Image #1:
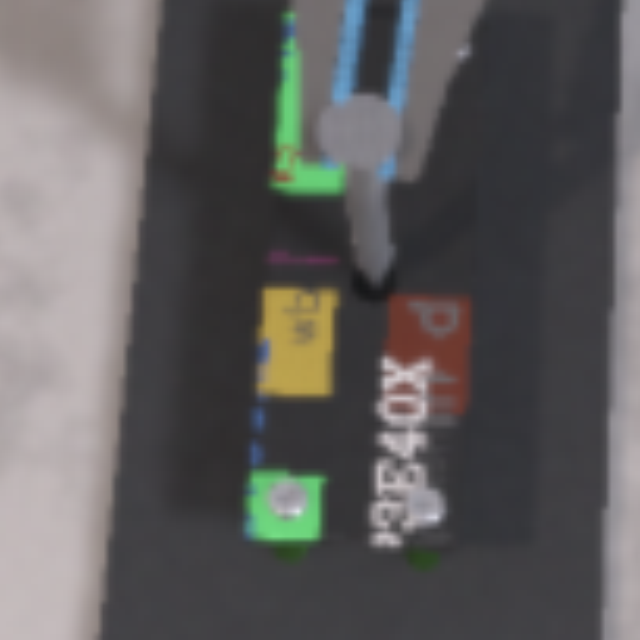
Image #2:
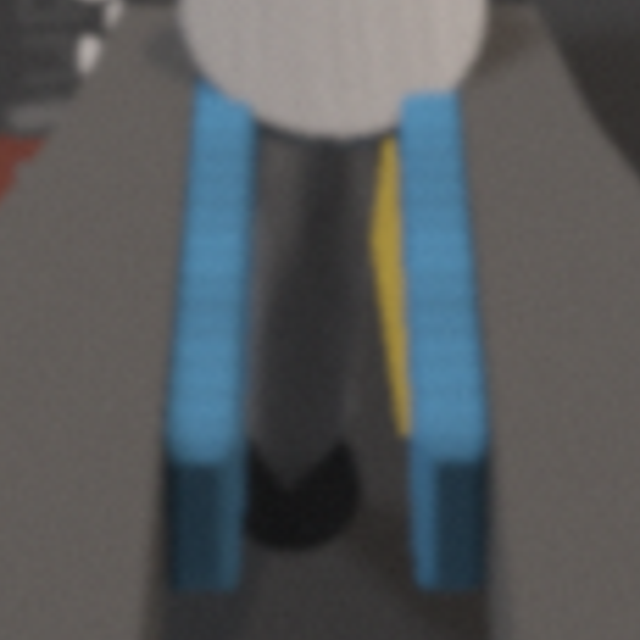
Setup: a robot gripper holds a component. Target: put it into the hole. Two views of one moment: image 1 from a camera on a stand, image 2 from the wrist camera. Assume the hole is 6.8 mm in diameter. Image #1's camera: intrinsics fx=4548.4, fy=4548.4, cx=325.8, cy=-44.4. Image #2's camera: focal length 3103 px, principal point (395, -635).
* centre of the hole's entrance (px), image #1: (374, 282)
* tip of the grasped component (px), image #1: (375, 283)
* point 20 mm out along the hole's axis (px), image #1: (374, 211)
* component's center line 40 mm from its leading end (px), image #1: (360, 135)
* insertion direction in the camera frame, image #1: [0.01, 0.55, 0.83]
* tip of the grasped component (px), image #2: (288, 480)
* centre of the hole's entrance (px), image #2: (293, 484)
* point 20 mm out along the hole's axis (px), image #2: (289, 279)
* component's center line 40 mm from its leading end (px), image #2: (331, 20)
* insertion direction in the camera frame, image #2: [-0.02, 0.70, 0.71]
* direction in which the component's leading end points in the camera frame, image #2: [-0.07, 0.70, 0.71]
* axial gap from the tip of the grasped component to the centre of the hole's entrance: 0.2 mm
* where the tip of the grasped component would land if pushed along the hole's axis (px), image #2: (288, 481)
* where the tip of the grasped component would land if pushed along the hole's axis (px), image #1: (375, 283)
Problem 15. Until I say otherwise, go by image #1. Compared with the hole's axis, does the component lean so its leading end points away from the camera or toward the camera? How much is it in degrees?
toward, 1 degree
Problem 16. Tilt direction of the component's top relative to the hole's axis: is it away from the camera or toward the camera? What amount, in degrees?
away, 1 degree
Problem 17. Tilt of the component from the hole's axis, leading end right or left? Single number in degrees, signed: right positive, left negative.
3
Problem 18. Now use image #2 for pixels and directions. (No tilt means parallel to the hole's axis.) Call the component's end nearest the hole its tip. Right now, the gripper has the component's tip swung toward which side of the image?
Left
